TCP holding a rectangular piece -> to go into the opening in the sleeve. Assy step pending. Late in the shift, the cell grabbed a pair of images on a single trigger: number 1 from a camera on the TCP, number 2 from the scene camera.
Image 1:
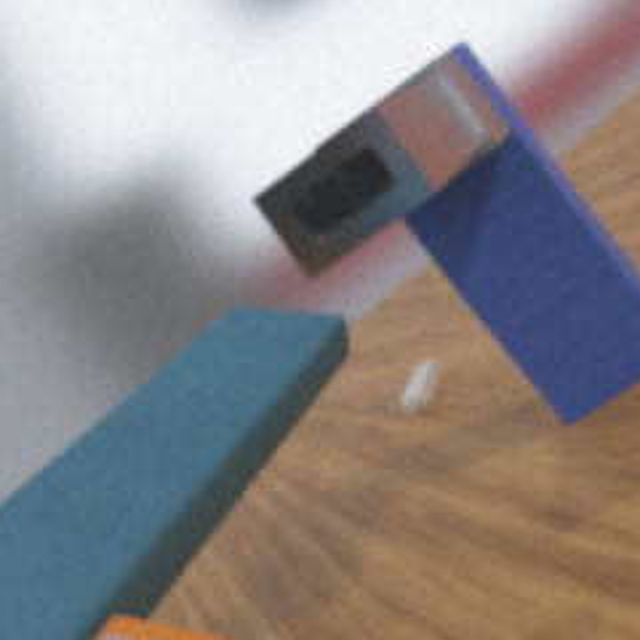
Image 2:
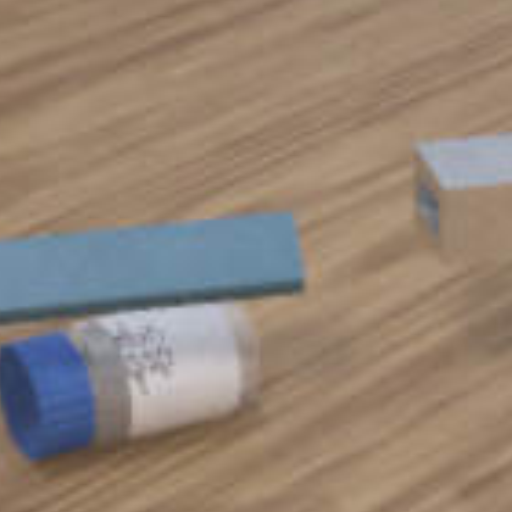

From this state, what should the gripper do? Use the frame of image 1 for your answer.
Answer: Turn the rectangular piece 36.1° anticlockwise, as seen from its tail end. Shift the rectangular piece 0.012 m toward the top of the picture. Then guide it straight in.
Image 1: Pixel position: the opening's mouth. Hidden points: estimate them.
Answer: x=341, y=196
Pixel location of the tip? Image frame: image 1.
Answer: x=289, y=332
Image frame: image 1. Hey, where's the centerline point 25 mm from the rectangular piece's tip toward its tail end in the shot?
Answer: x=207, y=417
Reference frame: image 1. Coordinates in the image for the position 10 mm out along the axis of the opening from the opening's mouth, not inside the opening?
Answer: x=318, y=213
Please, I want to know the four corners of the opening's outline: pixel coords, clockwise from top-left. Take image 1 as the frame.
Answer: x=284, y=206, x=370, y=143, x=400, y=184, x=313, y=246
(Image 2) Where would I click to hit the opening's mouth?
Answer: x=428, y=204
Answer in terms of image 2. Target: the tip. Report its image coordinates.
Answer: x=297, y=252
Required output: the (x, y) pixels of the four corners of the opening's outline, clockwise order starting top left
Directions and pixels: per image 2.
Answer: x=418, y=170, x=439, y=202, x=438, y=239, x=418, y=207
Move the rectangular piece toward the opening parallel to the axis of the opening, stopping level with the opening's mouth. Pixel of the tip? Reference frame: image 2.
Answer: x=419, y=239
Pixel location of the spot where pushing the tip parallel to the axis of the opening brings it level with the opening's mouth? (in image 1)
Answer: x=345, y=274
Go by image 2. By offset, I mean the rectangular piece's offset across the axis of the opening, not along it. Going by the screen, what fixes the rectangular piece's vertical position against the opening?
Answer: Bring it higher
